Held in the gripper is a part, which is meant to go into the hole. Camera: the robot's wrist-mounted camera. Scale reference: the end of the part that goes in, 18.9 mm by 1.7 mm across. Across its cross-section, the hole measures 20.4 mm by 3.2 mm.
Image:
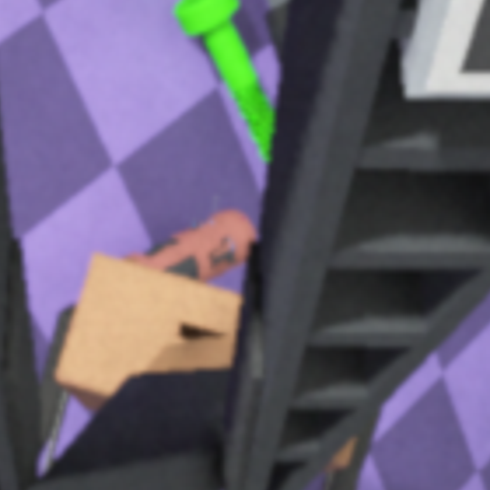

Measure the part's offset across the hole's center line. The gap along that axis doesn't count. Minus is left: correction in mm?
1.8 mm

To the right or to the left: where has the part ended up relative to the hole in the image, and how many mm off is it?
To the left, 1.8 mm

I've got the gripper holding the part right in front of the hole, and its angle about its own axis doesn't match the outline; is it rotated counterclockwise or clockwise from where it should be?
It's rotated 20.5° counterclockwise from where it should be.

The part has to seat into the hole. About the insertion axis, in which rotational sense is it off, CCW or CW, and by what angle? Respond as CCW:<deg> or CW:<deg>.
CCW:20.5

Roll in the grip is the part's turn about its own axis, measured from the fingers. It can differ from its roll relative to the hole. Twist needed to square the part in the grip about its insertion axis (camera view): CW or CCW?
CW

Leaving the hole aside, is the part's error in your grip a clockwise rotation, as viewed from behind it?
No

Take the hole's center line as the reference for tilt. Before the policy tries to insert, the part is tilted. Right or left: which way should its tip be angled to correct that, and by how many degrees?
Left, 7.3 degrees

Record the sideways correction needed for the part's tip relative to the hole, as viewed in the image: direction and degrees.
Left, 7.3°

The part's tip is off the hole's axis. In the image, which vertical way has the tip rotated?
Up
